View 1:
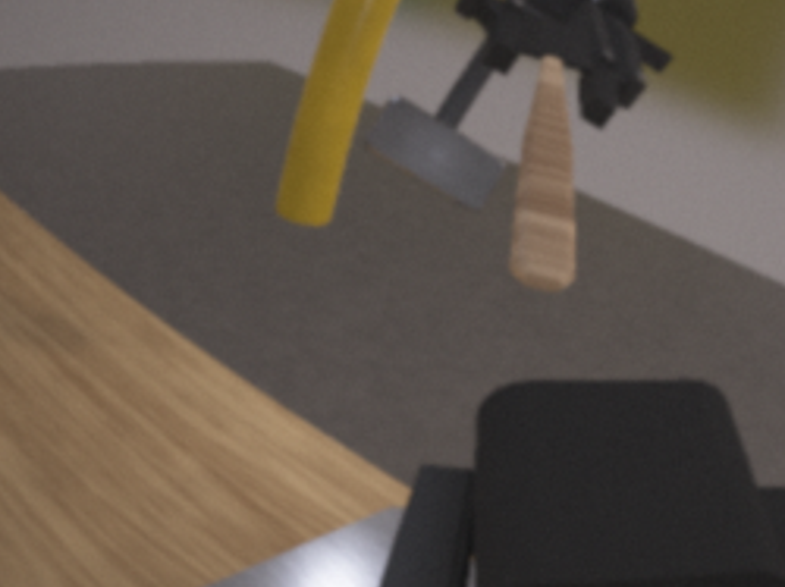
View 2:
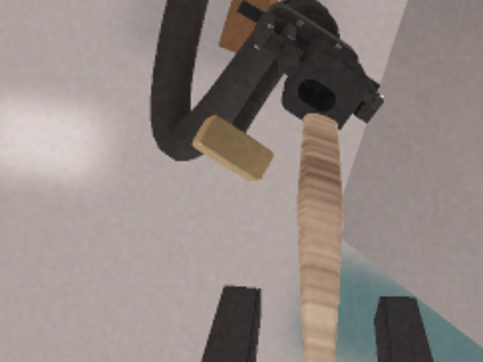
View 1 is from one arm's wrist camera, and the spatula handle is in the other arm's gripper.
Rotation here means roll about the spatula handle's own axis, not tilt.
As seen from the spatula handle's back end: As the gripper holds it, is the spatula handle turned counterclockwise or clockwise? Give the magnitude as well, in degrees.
15 degrees clockwise

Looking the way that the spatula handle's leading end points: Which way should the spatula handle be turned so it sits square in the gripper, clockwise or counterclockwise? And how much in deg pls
15 degrees counterclockwise

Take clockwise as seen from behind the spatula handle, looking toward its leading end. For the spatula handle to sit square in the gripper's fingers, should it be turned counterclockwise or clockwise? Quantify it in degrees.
15 degrees counterclockwise
